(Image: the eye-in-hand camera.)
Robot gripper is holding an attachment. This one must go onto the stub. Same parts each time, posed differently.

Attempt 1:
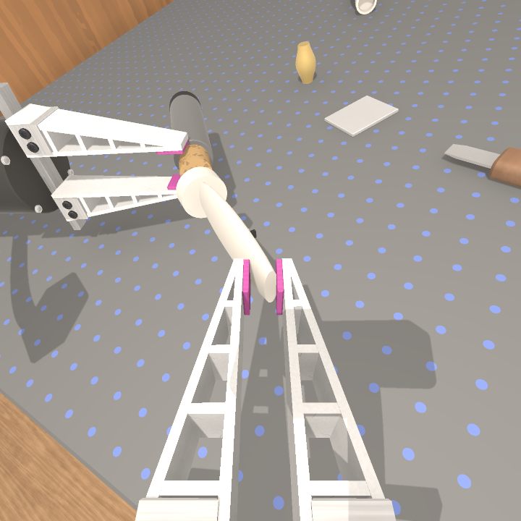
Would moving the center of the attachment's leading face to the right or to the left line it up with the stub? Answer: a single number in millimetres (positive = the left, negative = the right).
-0.3
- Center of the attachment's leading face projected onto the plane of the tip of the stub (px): [195, 167]
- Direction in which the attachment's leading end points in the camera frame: [-0.46, -0.62, 0.64]

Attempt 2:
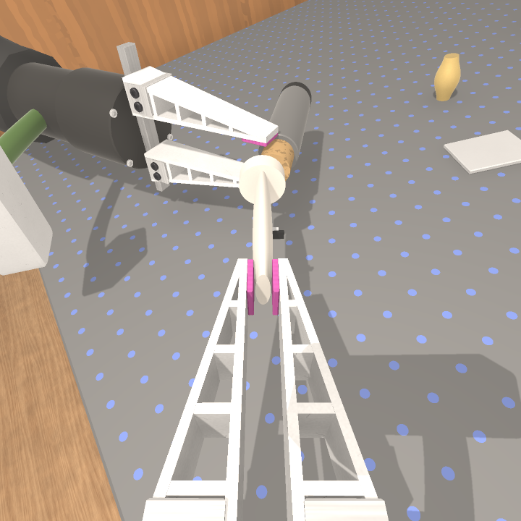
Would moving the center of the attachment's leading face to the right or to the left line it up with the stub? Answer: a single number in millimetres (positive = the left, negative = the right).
-5.0
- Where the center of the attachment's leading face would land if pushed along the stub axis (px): [265, 166]
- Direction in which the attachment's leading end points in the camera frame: [0.00, -0.73, 0.69]

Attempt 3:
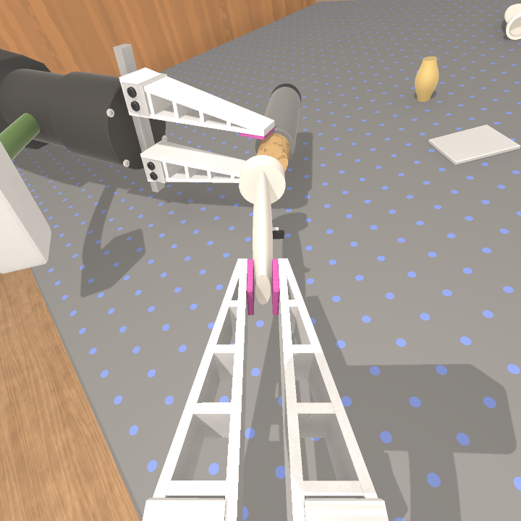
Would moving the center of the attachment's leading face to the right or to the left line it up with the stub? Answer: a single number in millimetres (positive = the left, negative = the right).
-3.5
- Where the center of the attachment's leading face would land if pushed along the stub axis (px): [265, 161]
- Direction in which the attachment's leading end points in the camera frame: [0.00, -0.73, 0.69]

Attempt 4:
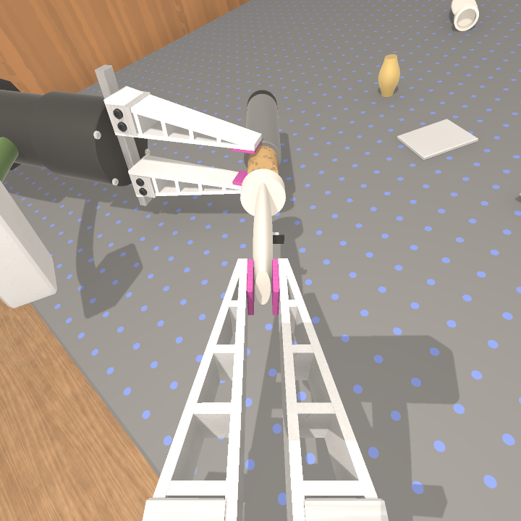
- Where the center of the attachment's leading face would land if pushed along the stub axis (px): [262, 169]
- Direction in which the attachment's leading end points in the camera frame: [0.01, -0.64, 0.77]

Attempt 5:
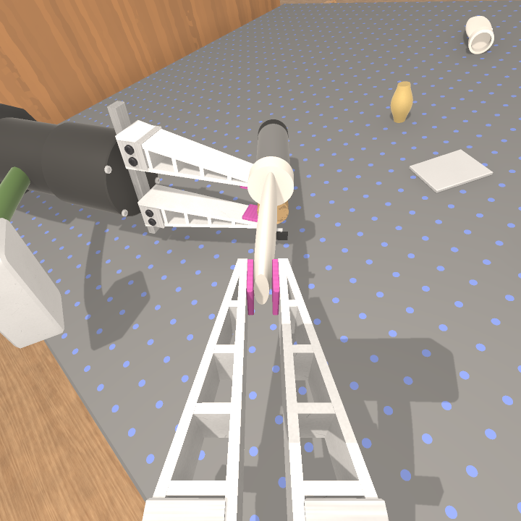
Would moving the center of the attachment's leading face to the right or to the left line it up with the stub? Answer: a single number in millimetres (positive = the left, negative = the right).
-0.9
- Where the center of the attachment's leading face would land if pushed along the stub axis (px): [271, 174]
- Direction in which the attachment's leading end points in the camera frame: [0.07, -0.72, 0.69]

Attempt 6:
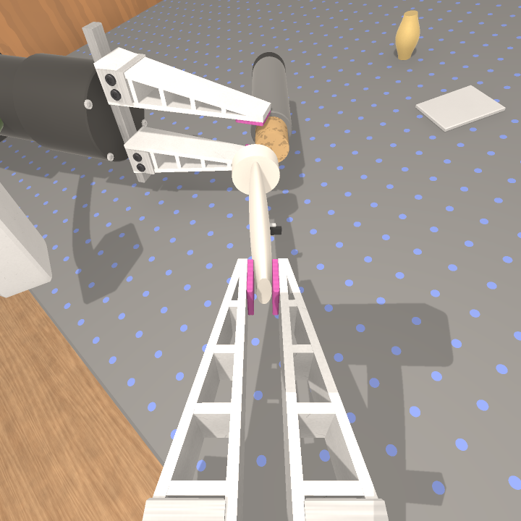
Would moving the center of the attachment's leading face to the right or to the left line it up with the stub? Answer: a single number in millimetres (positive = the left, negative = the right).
-9.5
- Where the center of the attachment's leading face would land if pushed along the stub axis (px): [255, 148]
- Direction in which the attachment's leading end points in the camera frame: [-0.05, -0.79, 0.61]

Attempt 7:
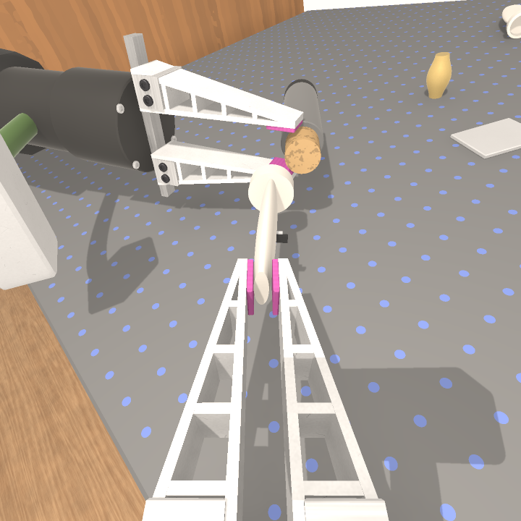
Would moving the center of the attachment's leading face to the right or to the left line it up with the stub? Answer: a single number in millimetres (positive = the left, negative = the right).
-16.3
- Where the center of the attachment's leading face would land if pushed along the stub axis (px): [272, 181]
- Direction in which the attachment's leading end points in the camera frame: [0.08, -0.67, 0.74]

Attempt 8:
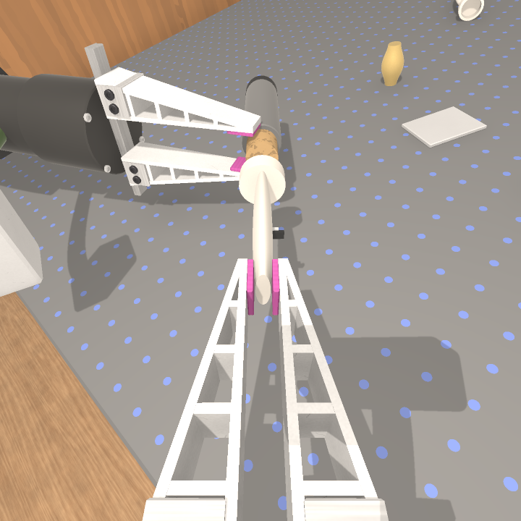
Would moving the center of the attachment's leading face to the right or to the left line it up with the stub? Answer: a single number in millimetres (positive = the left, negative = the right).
0.0
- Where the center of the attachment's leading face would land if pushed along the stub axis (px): [262, 158]
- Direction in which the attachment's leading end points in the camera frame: [0.00, -0.73, 0.69]
